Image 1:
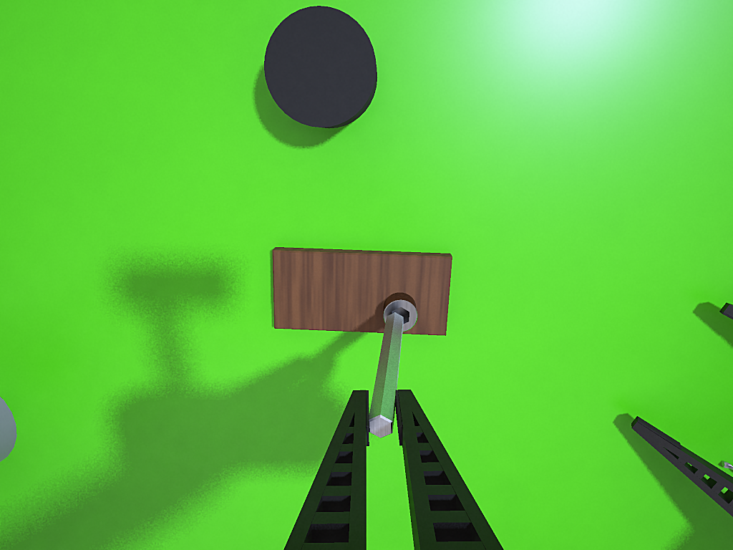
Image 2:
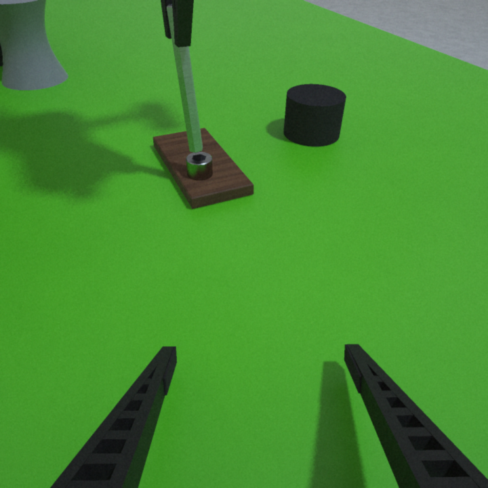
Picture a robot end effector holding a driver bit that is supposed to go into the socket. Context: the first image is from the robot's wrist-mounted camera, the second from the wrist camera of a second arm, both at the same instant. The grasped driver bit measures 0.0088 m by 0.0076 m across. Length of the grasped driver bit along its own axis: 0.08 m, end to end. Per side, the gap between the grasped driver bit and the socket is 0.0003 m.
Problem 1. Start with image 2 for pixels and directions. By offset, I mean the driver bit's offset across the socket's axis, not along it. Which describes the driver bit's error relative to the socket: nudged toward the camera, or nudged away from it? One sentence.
It's nudged away from the camera.
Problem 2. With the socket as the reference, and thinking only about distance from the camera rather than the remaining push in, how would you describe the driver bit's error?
Further from the camera than the target
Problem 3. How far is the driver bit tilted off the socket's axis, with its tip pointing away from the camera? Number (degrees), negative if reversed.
-3
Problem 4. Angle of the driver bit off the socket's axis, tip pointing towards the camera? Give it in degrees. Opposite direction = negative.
+3
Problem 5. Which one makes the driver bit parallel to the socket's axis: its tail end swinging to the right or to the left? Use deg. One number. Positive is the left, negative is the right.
-5
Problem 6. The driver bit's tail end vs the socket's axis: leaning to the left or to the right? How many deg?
Left, 5°
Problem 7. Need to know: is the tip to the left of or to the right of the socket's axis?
Left
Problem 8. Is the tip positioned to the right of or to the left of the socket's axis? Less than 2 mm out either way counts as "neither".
neither
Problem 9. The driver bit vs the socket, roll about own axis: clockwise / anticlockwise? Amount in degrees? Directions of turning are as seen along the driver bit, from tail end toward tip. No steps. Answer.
Anticlockwise, 3°
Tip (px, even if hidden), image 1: (395, 320)
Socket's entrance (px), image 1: (400, 316)
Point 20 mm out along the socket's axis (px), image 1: (401, 333)
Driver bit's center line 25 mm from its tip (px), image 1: (391, 345)
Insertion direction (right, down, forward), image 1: [0.04, -0.28, 0.96]
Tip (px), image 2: (196, 150)
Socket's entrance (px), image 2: (199, 157)
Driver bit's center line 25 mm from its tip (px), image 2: (190, 110)
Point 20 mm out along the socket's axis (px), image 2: (197, 127)
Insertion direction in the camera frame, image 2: [-0.02, 0.76, 0.65]
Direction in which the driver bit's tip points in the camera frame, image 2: [0.07, 0.79, 0.61]
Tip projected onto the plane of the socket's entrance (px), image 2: (196, 156)
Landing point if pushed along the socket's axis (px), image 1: (394, 317)
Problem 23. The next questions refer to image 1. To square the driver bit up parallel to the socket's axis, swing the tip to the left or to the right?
Left
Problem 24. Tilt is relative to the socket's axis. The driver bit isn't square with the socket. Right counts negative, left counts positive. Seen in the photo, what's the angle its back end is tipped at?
5°
